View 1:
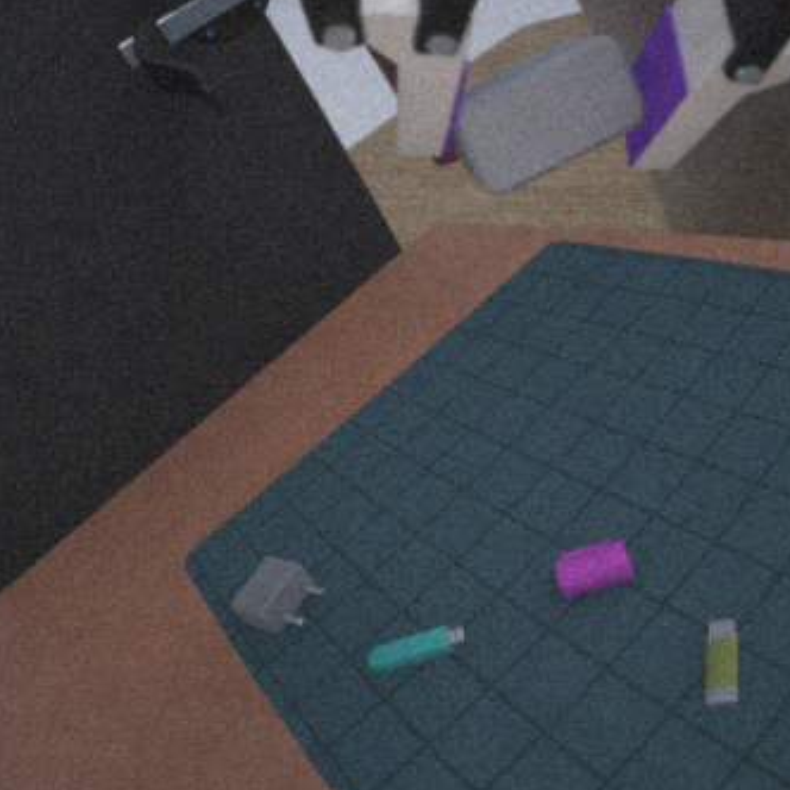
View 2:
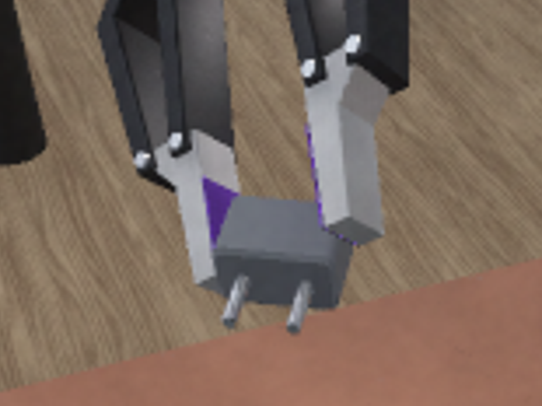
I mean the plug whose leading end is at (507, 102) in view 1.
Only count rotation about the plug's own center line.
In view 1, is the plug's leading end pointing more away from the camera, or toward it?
Away

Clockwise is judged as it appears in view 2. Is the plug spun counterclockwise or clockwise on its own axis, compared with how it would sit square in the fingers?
Clockwise

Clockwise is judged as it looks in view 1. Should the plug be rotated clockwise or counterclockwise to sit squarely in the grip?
Clockwise

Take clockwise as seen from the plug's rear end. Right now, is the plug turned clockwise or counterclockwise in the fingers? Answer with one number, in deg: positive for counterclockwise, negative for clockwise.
+30

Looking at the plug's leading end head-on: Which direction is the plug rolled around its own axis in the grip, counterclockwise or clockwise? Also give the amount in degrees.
Clockwise, 30°
